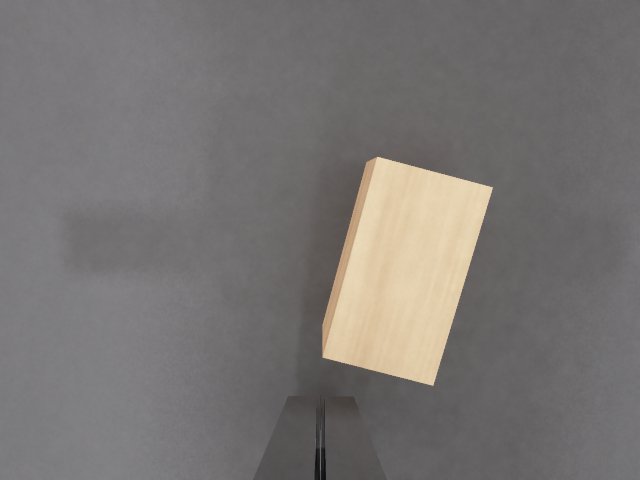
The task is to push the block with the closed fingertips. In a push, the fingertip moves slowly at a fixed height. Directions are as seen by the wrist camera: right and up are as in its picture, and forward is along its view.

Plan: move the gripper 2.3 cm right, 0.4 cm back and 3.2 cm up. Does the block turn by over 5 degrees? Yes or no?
Yes

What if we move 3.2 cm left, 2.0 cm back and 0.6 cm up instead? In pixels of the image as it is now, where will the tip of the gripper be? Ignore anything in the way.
[164, 437]

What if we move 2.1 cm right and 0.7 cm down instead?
[408, 457]

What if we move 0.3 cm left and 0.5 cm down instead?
[310, 447]
